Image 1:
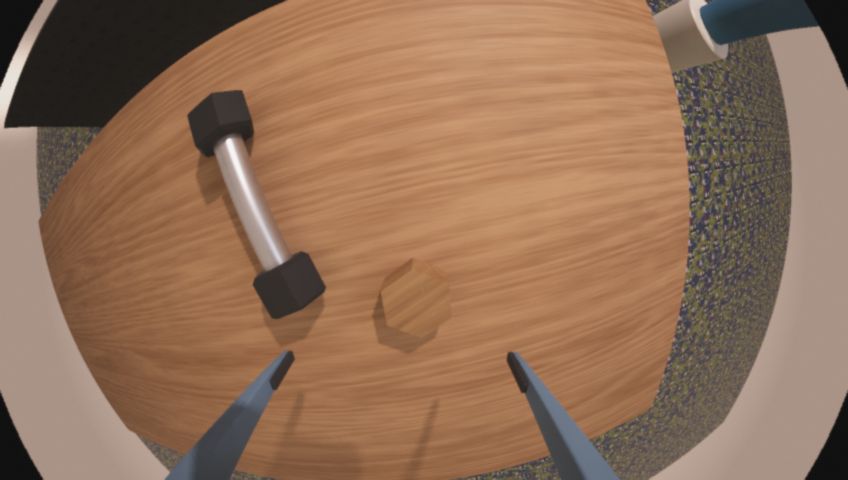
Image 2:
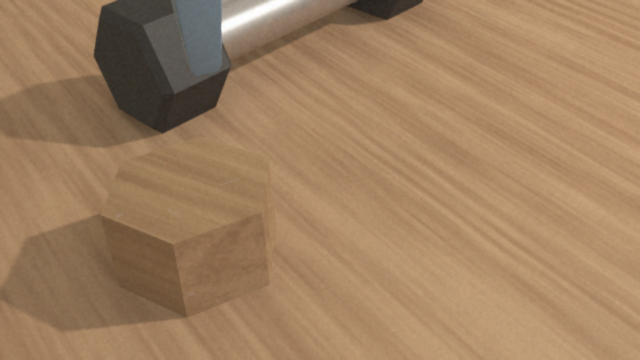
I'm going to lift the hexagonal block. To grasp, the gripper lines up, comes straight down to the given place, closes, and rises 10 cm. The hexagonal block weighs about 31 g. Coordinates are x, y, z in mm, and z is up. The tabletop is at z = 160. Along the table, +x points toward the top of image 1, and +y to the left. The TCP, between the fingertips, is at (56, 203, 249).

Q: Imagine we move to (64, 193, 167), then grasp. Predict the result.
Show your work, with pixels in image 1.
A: Open fingertips: (345, 283) and (489, 282)
Their height above the table: 7 mm
Way in: clear.
The fingers overlap it by 21 mm from their tips.
Width at the pads: 45 mm
Once gripped, the pads press on it about 5° from head-on.
Weight: about 31 g
Center of mass: (416, 297), 8 mm horizontally from the middle of where it's gripped
The pads can hold that.
Answer: It's held firmly, and lifts cleanly.
